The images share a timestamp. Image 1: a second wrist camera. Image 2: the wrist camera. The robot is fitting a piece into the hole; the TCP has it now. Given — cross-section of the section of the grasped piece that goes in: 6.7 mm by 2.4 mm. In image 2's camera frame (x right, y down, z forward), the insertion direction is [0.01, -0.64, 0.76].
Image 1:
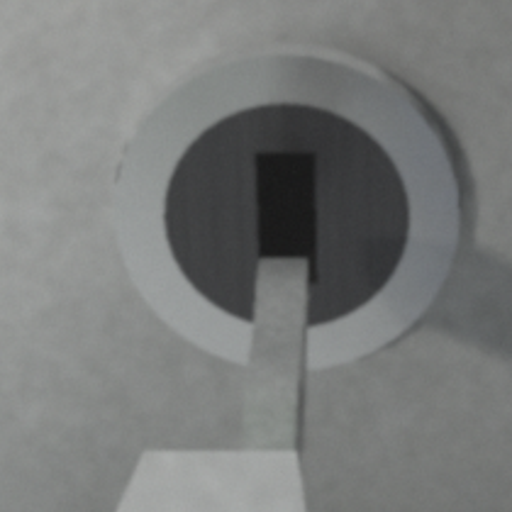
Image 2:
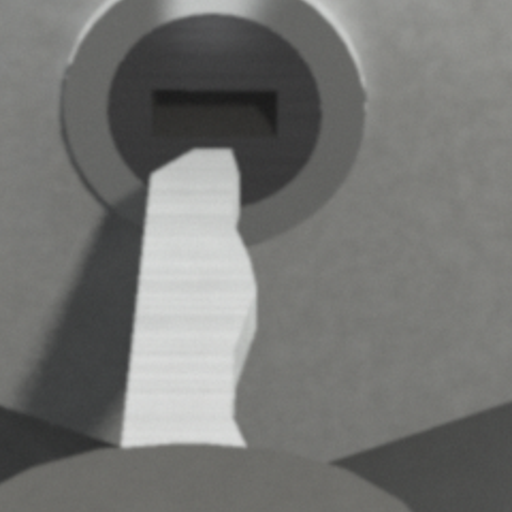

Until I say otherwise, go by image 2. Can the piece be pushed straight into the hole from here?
Yes. It's lined up and straight, so slide it straight in.

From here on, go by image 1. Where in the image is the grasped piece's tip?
[283, 277]

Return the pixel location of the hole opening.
[286, 218]

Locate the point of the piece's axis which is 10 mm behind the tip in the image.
[276, 379]

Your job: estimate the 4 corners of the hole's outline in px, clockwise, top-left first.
[254, 152], [315, 152], [317, 283], [259, 283]

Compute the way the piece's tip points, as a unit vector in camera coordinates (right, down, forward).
[0.01, -0.65, 0.76]

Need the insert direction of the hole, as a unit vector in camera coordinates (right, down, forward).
[0.01, -0.64, 0.76]

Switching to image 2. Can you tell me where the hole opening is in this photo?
[214, 113]

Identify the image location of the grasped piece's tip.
[213, 167]

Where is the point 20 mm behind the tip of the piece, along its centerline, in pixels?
[199, 357]

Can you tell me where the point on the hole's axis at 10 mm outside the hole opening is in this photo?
[208, 197]

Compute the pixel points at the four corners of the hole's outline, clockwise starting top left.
[151, 89], [277, 90], [277, 137], [152, 137]

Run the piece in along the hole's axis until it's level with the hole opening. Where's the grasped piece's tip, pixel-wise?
[217, 114]

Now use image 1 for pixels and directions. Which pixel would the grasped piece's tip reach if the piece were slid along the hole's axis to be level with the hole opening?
[287, 216]
